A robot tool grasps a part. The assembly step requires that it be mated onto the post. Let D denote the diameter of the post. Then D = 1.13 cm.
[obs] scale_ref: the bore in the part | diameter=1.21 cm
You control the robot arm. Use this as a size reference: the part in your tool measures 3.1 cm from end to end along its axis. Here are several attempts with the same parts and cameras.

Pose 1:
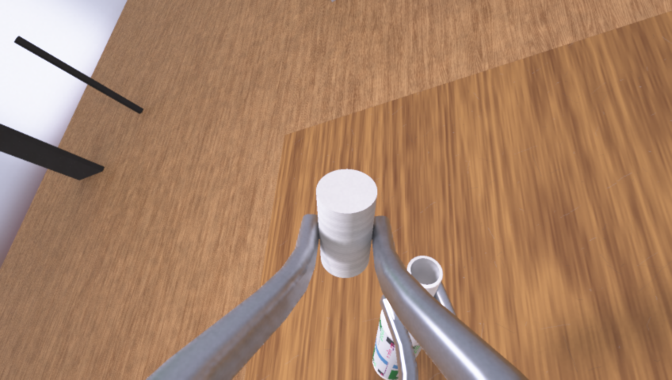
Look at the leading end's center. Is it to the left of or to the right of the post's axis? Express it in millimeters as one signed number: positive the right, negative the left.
-26
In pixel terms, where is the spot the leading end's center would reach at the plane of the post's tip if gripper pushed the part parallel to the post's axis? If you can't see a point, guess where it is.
[345, 258]

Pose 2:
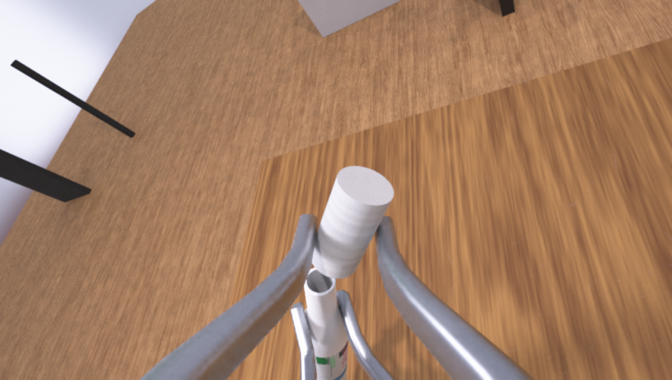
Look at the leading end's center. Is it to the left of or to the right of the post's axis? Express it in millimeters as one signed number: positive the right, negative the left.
+5
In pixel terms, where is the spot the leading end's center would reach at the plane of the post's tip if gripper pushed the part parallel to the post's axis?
[334, 278]

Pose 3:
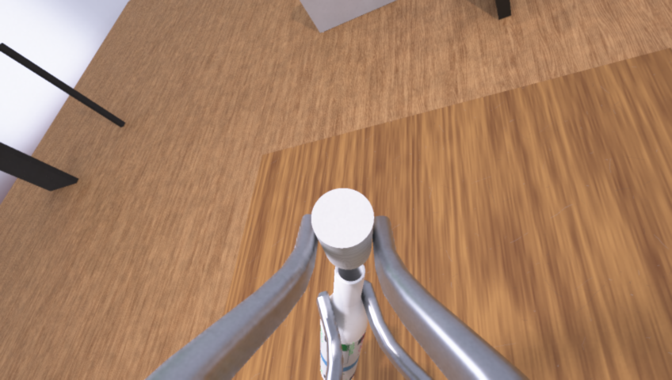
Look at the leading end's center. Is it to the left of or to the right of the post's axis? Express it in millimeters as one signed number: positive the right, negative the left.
-2
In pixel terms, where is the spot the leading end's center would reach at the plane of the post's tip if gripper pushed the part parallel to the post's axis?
[345, 268]

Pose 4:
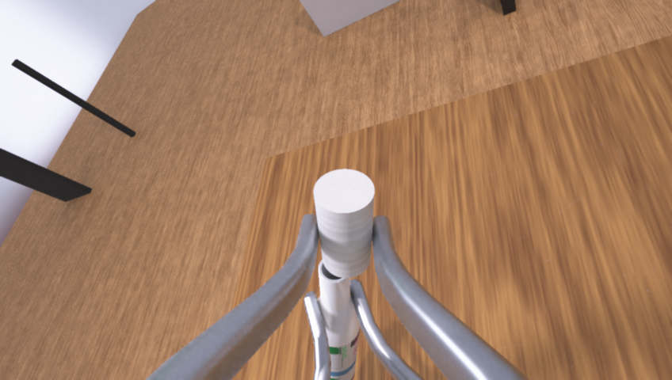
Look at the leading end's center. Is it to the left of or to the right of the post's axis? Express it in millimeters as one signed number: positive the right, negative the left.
+4
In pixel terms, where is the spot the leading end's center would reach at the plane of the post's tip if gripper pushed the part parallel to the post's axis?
[346, 271]

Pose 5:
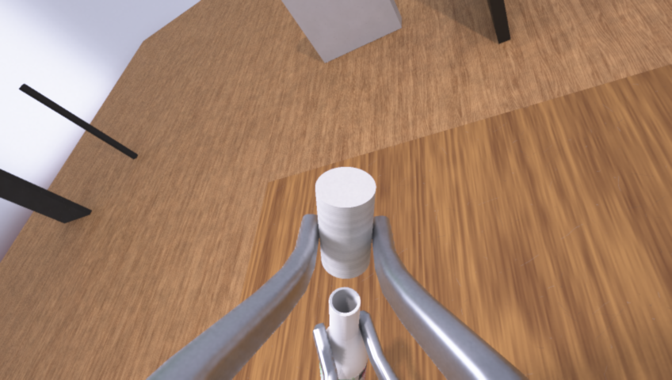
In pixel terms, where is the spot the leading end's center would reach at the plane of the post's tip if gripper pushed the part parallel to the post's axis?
[344, 290]

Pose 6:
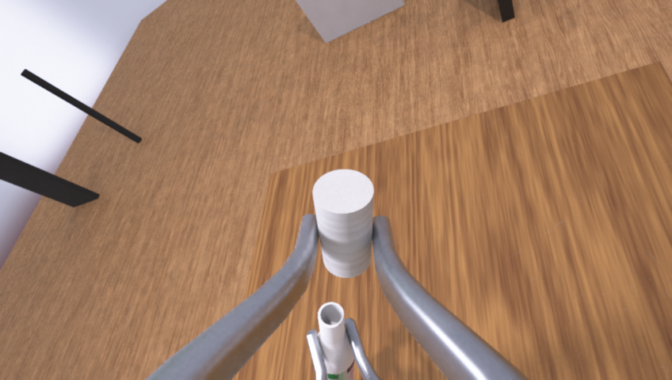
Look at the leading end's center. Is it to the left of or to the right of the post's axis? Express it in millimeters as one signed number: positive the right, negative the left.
+7
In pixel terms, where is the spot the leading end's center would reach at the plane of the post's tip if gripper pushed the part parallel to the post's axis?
[347, 315]

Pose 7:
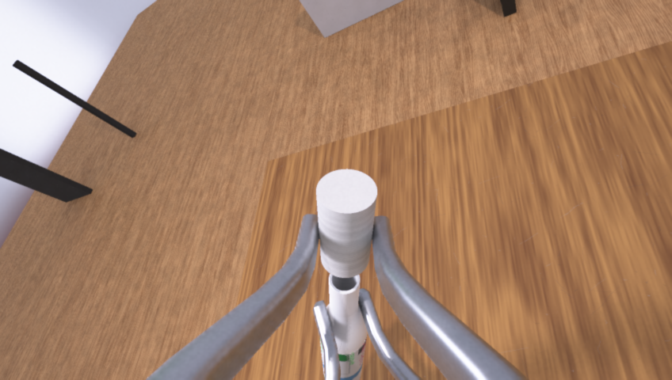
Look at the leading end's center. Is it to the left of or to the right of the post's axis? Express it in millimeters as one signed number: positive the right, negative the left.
0
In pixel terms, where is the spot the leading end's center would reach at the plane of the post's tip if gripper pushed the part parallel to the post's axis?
[344, 279]

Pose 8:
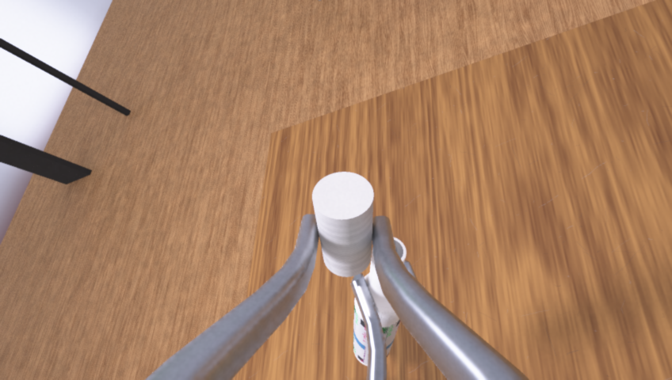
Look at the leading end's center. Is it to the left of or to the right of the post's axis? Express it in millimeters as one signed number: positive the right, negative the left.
-14
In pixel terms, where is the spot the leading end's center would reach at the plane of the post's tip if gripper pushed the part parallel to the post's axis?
[347, 255]
